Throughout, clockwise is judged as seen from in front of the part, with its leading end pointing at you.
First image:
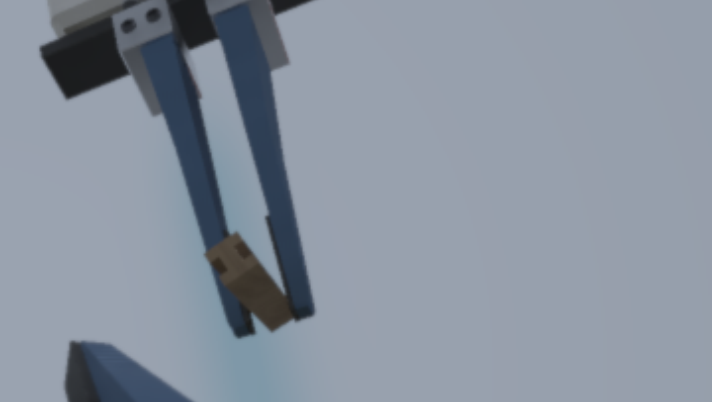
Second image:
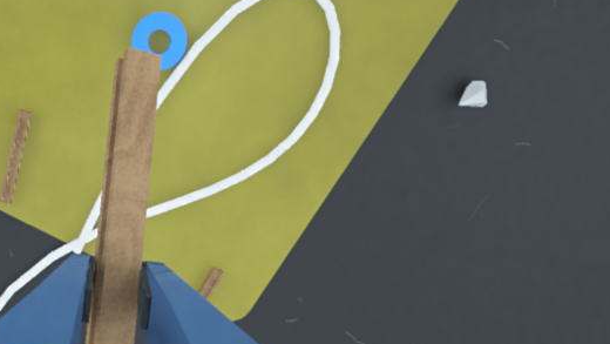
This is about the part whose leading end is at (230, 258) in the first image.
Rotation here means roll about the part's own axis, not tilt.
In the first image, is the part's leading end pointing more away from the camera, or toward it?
Toward
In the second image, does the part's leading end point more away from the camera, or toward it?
Away
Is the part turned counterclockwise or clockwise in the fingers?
Counterclockwise
